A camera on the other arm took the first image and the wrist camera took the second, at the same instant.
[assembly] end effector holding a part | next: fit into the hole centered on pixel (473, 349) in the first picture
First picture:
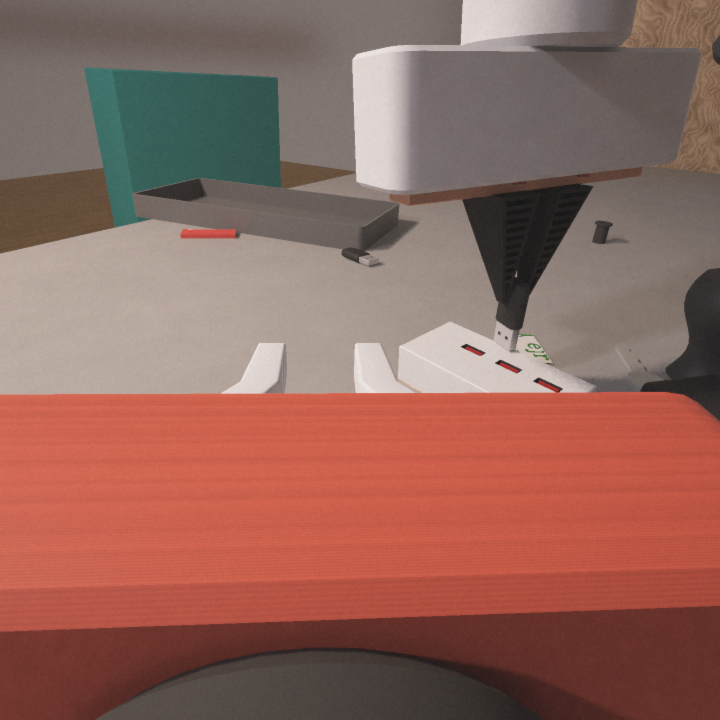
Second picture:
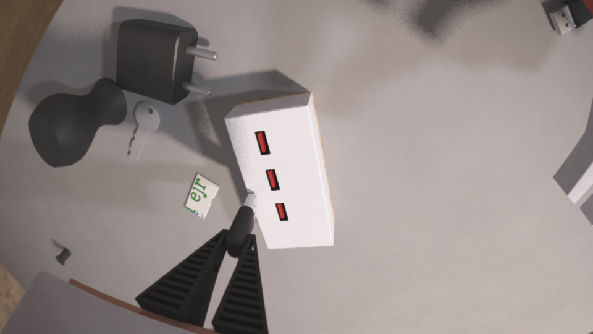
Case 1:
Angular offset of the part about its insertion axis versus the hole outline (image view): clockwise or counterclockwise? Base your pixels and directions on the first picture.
clockwise
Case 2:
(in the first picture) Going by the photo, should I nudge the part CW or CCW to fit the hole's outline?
Nudge it 16° CCW.
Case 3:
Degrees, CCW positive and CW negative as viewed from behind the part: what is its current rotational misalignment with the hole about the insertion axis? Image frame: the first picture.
-16°
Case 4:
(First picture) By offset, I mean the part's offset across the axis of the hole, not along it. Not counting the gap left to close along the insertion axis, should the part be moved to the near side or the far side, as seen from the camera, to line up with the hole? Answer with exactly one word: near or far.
near
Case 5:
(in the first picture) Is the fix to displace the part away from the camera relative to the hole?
No
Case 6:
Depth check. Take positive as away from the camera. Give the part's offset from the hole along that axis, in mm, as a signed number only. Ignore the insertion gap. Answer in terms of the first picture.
+7.2
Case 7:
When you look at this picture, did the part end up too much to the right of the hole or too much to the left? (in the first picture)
right
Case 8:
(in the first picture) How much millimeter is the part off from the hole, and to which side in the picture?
14.6 mm to the right
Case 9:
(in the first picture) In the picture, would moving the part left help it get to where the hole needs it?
Yes
